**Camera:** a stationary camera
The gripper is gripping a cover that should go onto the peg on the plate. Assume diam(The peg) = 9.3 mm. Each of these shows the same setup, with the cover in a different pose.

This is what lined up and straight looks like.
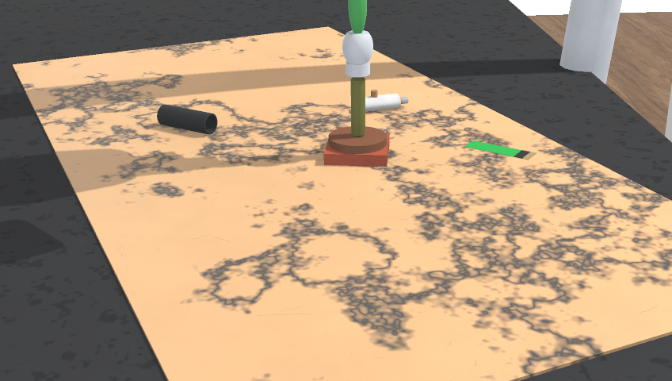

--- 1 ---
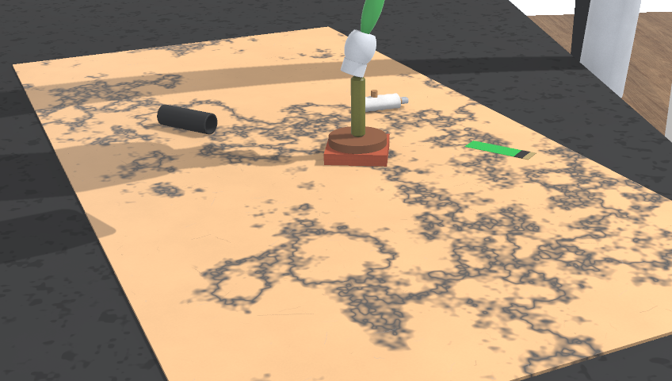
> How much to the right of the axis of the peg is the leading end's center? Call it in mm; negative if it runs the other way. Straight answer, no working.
-4.0
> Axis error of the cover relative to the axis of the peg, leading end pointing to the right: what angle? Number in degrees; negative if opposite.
-18
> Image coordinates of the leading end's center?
(351, 73)
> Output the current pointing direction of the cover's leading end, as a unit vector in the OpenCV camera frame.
[-0.30, 0.93, 0.22]

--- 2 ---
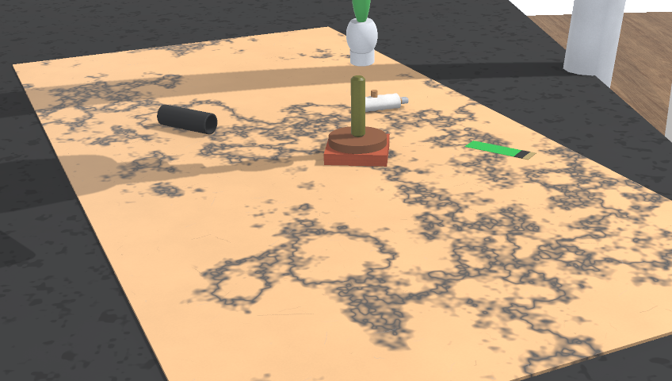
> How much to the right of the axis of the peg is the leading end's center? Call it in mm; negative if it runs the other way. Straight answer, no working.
+2.7
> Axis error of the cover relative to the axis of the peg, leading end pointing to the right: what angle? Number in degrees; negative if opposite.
+1
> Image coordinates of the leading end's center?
(362, 62)
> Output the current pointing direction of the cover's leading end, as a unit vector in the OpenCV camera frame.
[0.03, 0.88, 0.47]

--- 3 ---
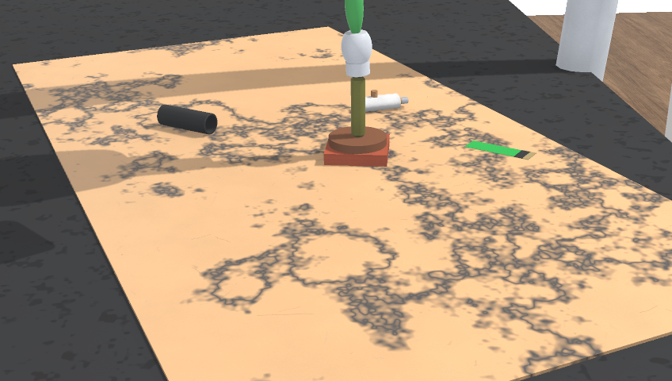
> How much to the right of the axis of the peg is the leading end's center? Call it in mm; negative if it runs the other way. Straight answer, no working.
+0.1
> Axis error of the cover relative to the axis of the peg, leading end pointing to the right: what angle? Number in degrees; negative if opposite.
+3
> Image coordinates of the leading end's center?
(358, 73)
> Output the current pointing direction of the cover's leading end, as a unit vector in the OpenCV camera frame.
[0.07, 0.91, 0.41]

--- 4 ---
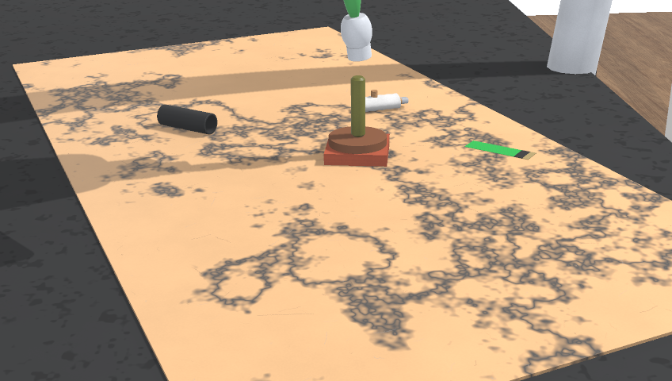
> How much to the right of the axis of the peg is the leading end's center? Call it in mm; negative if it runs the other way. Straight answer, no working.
+1.3
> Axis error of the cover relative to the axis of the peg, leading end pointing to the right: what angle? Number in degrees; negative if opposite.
+7
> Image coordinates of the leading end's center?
(359, 57)
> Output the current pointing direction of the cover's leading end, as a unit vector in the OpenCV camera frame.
[0.14, 0.88, 0.46]

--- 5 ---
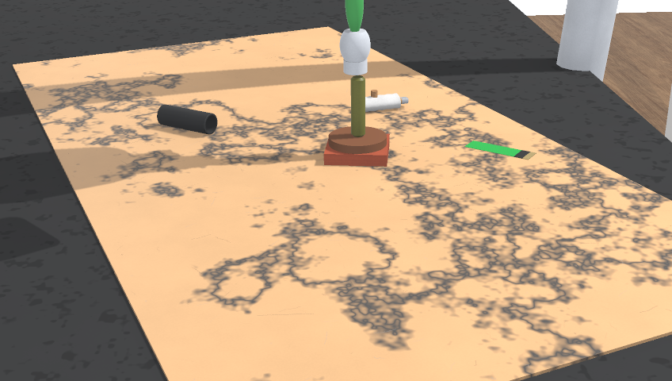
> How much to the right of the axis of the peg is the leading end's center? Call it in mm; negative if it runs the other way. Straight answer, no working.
-1.6
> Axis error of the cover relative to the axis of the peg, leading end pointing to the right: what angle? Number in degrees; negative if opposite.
+1
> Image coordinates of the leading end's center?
(355, 72)
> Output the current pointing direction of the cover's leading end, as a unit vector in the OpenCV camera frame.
[0.02, 0.92, 0.40]

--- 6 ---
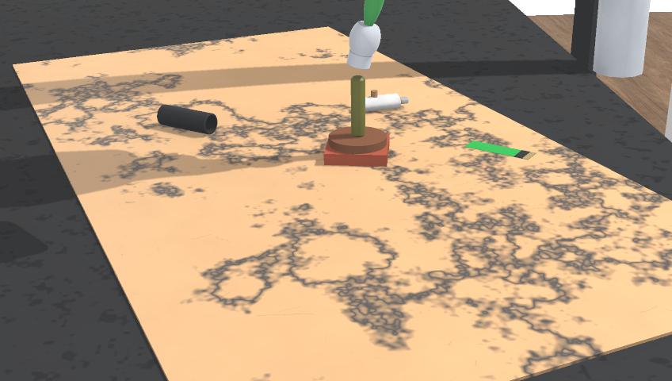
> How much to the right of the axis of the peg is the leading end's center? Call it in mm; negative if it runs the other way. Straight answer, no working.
+0.1
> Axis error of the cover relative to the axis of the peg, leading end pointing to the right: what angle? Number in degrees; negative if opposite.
-14
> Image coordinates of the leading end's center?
(358, 64)
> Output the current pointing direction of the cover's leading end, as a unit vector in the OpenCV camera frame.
[-0.22, 0.87, 0.44]

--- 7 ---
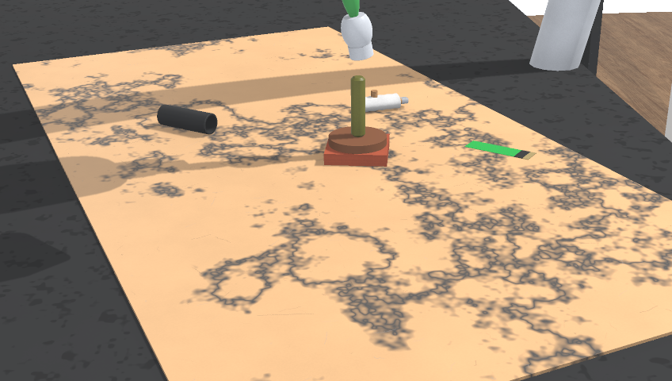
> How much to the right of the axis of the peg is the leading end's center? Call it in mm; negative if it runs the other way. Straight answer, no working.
+2.5
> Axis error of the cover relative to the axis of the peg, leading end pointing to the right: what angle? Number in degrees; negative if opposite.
+10
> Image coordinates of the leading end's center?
(361, 56)
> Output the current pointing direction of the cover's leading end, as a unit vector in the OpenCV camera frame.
[0.20, 0.87, 0.46]
